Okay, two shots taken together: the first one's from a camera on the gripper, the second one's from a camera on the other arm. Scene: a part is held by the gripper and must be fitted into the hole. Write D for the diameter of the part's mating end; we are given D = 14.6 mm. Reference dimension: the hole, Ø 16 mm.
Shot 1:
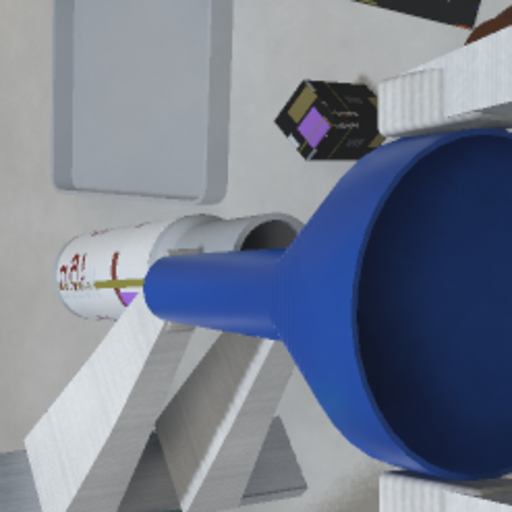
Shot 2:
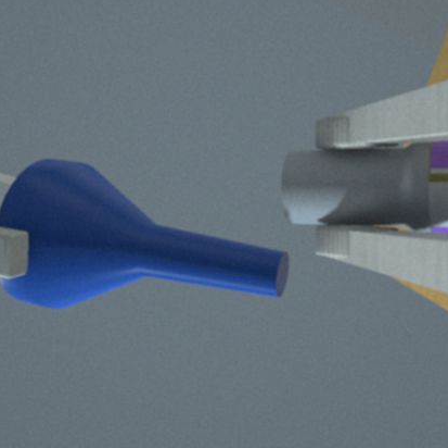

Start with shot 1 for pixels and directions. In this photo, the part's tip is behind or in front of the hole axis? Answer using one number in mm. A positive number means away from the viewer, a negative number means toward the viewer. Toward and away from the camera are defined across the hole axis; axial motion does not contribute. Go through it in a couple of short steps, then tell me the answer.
Shot 1: leading end at [172, 288], hole at [277, 263]
Shot 2: leading end at [282, 274], hole at [292, 187]
Let g be the gap along the axis, d the offset away from shot 1's camera, and s the offset downward in shot 1
s ≈ 3.5 mm
In shot 1 it looks -18.6 mm out along the axis: 0.49 g + 0.87 d - 0.01 s = -18.6
In shot 2 it looks 2.5 mm out along the axis: 0.96 g + 0.01 d + 0.29 s = 2.5
Solving: g = 1.8 mm, d = -22.3 mm
Answer: -22.3
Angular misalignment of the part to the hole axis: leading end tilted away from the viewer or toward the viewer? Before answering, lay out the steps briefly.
Leading end at [172, 288]
50 mm back along its center line: [360, 298]
If it were straight, that would be at [321, 283]
The difference has a component of 40.3 px away from the viewer
At about 6.26 px/mm, that's 40.3 / 6.26 = 6.4 mm
Its tail end leans asin(6.4 / 50) = 7° that way, so its leading end points toward the viewer
Answer: toward
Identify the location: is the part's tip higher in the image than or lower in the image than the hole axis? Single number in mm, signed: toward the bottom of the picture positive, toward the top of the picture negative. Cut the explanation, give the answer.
3.5
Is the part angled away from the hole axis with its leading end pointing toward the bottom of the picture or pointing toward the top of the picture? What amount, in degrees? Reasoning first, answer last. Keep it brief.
Leading end at [172, 288]
50 mm back along its center line: [360, 298]
If it were straight, that would be at [321, 283]
The difference has a component of 18.0 px toward the bottom of the picture
At about 7.3 px/mm, that's 18.0 / 7.3 = 2.5 mm
Its tail end leans asin(2.5 / 50) = 3° that way, so its leading end points toward the top of the picture
Answer: up, 3°
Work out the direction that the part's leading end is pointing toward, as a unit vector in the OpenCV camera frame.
[-0.51, -0.05, 0.86]
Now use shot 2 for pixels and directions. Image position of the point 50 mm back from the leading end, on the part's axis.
[112, 243]
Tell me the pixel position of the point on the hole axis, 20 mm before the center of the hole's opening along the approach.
[221, 187]
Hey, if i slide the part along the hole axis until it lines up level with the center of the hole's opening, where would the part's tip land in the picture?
[289, 275]
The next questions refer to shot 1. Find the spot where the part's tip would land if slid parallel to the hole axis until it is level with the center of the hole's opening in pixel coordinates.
[168, 288]
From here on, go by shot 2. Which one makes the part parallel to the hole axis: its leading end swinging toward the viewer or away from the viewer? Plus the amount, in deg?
toward, 4°
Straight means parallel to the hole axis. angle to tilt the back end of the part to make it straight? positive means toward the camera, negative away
-4°
